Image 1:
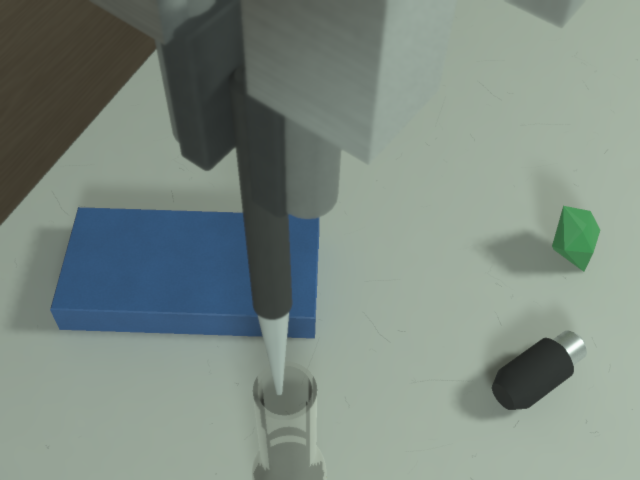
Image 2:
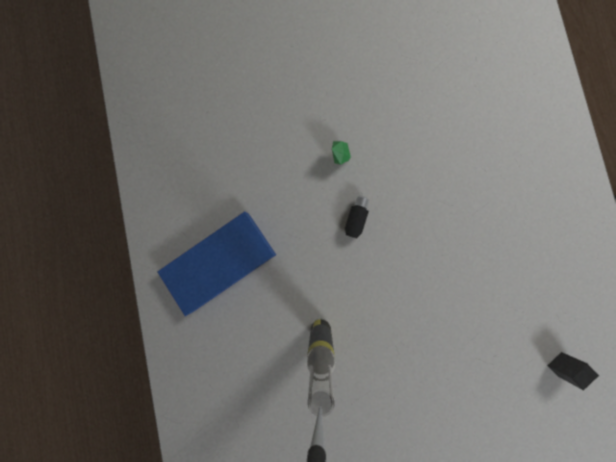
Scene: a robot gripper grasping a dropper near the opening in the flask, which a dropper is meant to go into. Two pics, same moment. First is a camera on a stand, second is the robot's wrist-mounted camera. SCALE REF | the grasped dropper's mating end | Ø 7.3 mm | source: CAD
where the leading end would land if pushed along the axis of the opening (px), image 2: (320, 406)
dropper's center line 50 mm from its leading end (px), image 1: (270, 272)
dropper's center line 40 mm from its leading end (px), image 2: (316, 456)
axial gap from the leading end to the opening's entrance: 0.12 cm
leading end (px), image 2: (320, 407)
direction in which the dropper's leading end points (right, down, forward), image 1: [0.00, 0.64, 0.77]
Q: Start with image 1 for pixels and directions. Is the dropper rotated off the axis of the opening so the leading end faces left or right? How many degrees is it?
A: 0°
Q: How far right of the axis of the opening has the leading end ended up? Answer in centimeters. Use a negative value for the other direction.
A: -0.15
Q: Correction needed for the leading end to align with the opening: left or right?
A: right
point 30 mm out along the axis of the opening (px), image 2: (321, 438)
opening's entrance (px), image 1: (285, 390)
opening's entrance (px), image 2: (320, 402)
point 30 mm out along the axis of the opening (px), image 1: (282, 330)
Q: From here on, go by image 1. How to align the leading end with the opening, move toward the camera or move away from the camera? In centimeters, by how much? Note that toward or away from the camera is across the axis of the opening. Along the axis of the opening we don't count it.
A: away, 0.12 cm
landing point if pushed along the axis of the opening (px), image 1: (279, 394)
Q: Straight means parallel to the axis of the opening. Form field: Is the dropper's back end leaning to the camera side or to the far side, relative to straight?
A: The back end leans 3° to the far side.
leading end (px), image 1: (279, 392)
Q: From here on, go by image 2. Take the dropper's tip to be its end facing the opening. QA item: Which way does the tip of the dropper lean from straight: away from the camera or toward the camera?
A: The tip leans 2° away from the camera.
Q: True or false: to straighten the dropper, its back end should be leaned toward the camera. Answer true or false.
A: false
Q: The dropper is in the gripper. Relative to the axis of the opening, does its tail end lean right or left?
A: left
